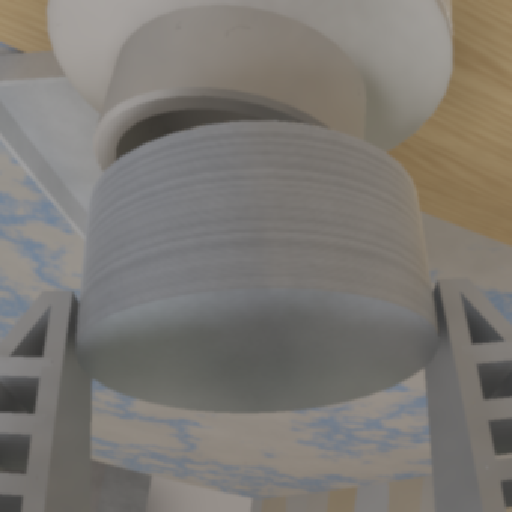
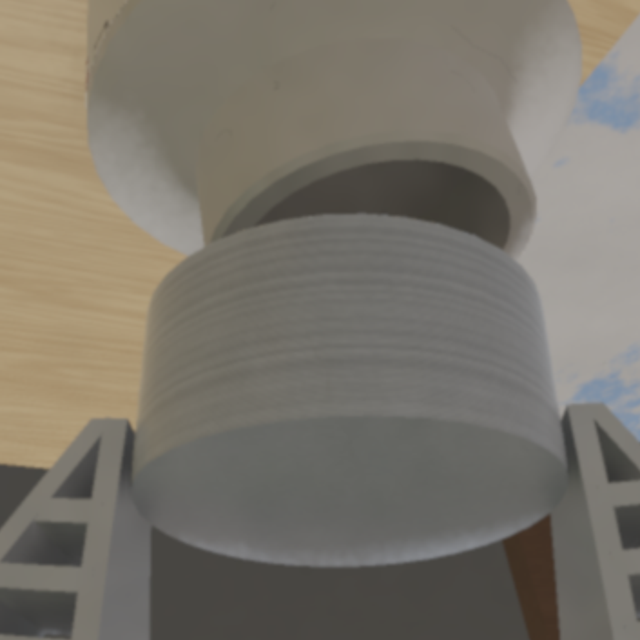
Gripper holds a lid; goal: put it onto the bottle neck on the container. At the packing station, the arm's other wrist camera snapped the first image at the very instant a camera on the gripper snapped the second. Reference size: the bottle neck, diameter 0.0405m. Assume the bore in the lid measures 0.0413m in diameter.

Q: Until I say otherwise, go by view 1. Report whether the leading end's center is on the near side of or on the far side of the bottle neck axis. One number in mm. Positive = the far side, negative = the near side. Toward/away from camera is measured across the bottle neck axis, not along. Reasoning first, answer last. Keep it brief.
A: View 1: leading end at (253, 218), bottle neck at (224, 176)
View 2: leading end at (344, 331), bottle neck at (376, 254)
Let g be the gap along the axis, d the offset away from view 1's camera, and s the offset to the right in view 1
s ≈ 5.1 mm
In view 1 it looks 5.1 mm out along the axis: 0.86 g + 0.51 d - 0.01 s = 5.1
In view 2 it looks 7.7 mm out along the axis: 0.82 g - 0.55 d - 0.15 s = 7.7
Solving: g = 8.0 mm, d = -3.4 mm
So: -3.4
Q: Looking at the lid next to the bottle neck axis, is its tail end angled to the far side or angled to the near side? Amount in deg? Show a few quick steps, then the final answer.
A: Leading end at (253, 218)
20 mm back along its center line: (257, 353)
If it were straight, that would be at (232, 353)
The difference has a component of 2.1 px to the near side
At about 2.47 px/mm, that's 2.1 / 2.47 = 0.9 mm
Its tail end leans asin(0.9 / 20) = 3° that way, so its leading end points to the far side
So: near side, 3°
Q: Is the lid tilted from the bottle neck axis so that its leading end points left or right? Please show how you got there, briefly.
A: Leading end at (253, 218)
20 mm back along its center line: (257, 353)
If it were straight, that would be at (232, 353)
The difference has a component of 24.2 px right
At about 7.84 px/mm, that's 24.2 / 7.84 = 3.1 mm
Its tail end leans asin(3.1 / 20) = 9° that way, so its leading end points left
So: left
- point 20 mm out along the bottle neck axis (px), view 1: (202, 299)
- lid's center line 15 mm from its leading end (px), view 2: (348, 450)
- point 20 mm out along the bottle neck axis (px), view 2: (414, 401)
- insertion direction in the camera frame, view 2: [-0.19, -0.74, 0.64]
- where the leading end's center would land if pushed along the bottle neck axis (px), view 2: (332, 275)
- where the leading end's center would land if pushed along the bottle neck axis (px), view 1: (260, 170)
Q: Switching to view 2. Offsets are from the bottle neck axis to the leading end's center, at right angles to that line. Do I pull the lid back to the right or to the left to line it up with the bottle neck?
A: right
